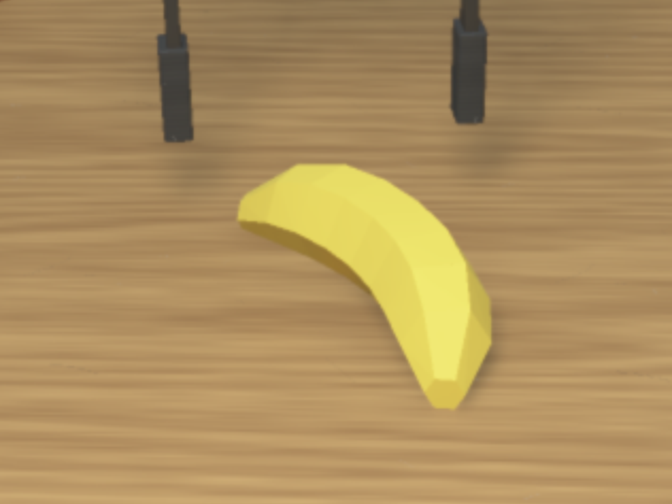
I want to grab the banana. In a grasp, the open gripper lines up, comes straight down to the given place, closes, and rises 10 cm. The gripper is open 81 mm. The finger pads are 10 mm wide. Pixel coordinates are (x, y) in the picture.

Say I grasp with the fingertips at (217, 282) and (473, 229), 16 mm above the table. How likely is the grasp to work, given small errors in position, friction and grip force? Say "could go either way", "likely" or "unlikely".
could go either way
